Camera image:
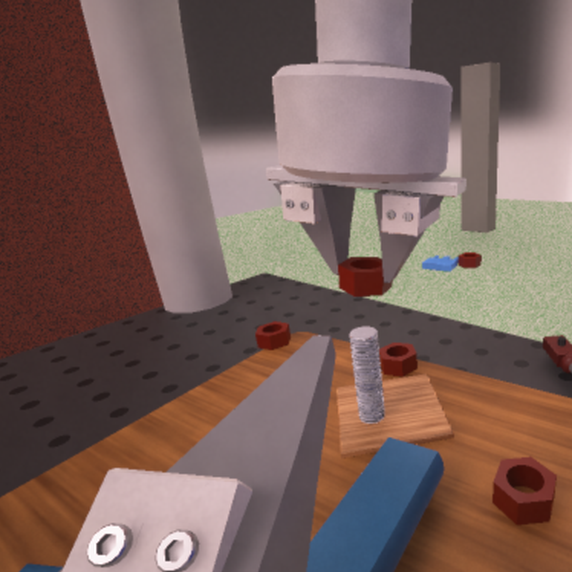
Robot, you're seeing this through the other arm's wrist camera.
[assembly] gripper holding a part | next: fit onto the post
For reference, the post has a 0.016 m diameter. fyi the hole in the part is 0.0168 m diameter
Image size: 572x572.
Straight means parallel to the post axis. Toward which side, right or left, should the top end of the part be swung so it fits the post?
left
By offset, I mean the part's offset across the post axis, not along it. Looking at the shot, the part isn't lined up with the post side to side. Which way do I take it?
Left
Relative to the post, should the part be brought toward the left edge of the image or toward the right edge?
It should be brought toward the left edge.
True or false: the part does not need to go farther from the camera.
True
